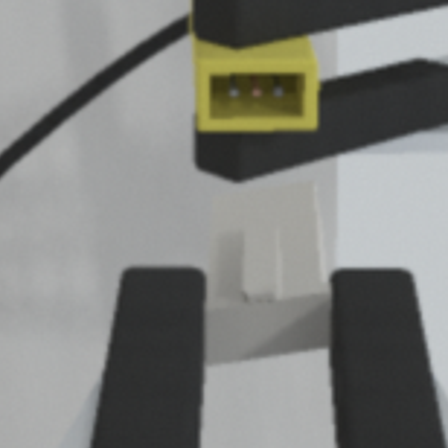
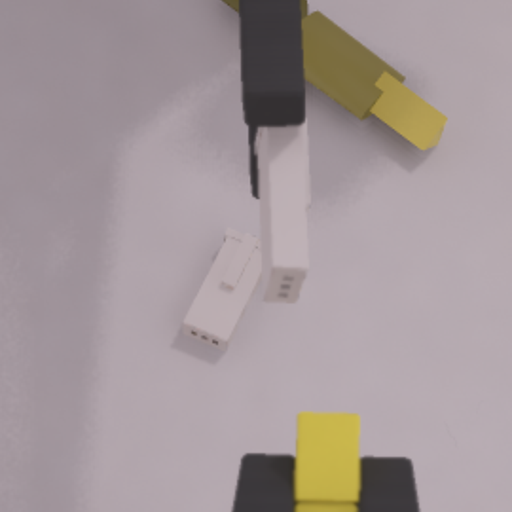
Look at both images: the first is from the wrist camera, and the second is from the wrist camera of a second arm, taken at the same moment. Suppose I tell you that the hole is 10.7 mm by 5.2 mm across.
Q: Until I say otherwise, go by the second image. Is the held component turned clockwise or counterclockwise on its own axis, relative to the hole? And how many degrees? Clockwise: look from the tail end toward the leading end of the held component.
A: 10° counterclockwise
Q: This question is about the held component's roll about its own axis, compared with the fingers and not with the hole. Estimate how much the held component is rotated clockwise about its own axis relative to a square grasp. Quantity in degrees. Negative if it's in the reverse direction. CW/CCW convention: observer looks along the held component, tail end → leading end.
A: -10
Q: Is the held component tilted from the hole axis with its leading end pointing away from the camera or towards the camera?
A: towards
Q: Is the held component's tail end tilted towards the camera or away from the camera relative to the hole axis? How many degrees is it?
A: 3° away
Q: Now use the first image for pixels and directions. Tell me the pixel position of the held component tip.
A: (267, 208)
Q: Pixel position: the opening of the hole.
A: (257, 95)
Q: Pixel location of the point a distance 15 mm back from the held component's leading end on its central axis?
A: (267, 270)
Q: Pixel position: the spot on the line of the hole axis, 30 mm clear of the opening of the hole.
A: (273, 177)
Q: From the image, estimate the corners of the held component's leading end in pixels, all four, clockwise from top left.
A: (212, 194), (313, 178), (321, 223), (221, 238)
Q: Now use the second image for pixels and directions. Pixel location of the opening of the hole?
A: (328, 426)
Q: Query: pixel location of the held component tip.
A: (285, 287)
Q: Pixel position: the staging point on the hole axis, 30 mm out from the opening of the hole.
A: (332, 225)
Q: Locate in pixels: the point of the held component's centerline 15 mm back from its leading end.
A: (281, 193)
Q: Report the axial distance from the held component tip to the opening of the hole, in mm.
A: 20.3
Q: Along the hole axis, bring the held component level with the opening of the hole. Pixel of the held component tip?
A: (280, 425)
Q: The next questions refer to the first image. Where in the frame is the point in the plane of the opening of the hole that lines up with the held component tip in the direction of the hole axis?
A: (257, 151)
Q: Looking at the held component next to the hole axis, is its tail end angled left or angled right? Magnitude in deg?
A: 4° left
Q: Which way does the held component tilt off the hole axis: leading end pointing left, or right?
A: right
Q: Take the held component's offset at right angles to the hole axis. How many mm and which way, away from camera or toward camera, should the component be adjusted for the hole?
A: 6.4 mm toward the camera.
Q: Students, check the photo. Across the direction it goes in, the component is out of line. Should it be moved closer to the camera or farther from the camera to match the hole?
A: Closer
